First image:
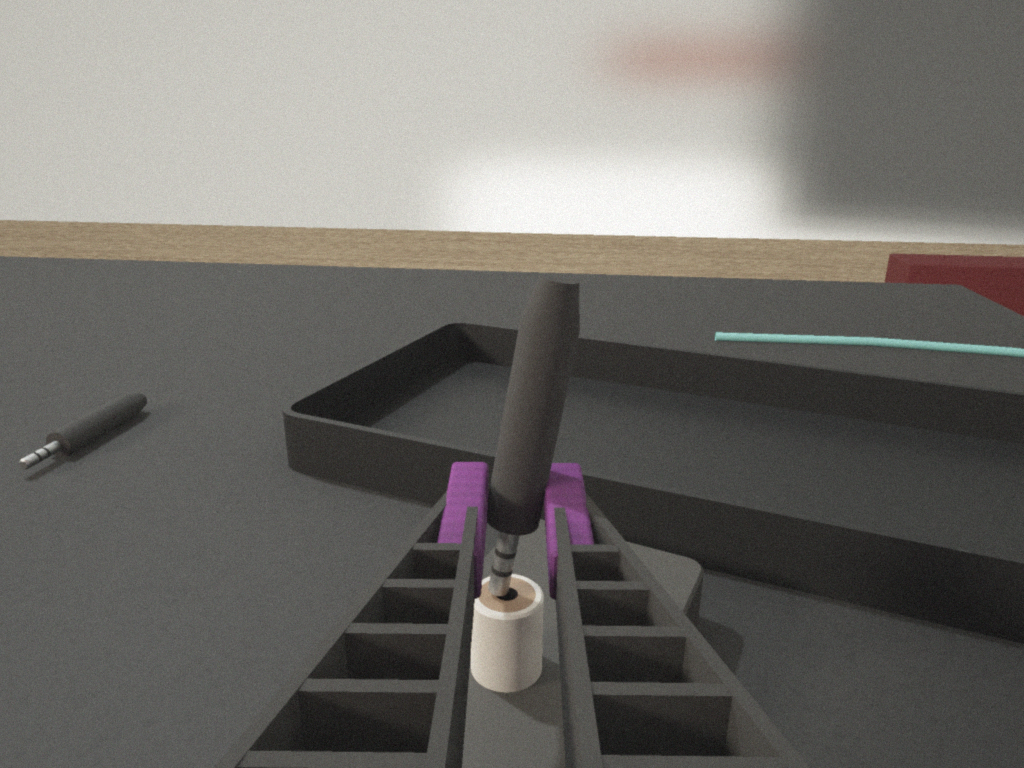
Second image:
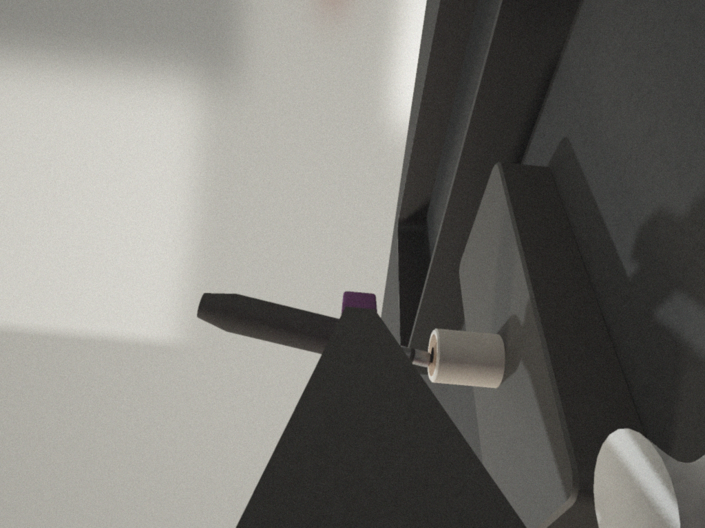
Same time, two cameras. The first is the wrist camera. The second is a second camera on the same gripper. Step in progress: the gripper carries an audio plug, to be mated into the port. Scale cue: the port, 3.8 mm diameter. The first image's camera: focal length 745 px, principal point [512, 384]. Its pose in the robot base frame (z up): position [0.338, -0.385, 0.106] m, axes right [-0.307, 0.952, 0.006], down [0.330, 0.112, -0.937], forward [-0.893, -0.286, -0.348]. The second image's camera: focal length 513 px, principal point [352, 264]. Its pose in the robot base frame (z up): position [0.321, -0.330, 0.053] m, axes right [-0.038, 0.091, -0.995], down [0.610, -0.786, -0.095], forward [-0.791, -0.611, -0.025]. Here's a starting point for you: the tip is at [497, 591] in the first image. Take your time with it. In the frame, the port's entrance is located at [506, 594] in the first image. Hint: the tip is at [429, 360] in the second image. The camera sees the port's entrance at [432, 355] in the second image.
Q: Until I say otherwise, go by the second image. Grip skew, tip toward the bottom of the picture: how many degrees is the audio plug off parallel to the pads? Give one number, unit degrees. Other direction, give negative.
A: 9

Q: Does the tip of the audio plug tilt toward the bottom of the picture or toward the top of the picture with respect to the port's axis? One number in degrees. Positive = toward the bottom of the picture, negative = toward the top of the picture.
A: 8

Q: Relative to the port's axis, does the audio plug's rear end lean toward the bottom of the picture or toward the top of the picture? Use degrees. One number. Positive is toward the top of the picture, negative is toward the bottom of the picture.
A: 8

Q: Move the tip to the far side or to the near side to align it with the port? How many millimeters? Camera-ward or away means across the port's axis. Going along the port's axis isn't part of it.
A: 1 mm to the near side

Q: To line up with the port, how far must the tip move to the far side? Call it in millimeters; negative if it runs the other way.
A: -1

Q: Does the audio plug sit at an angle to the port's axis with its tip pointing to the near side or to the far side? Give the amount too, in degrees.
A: 5° to the far side

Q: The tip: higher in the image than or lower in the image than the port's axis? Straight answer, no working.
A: Lower

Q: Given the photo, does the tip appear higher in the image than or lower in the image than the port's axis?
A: Lower
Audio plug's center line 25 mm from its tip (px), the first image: [523, 459]
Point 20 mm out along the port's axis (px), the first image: [507, 487]
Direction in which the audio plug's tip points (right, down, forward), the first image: [-0.17, 0.92, 0.35]
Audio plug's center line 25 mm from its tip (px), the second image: [326, 335]
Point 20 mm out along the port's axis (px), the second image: [346, 347]
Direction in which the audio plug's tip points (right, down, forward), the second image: [0.97, 0.25, 0.08]
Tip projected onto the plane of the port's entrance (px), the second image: [431, 360]
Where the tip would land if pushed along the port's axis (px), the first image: [497, 593]
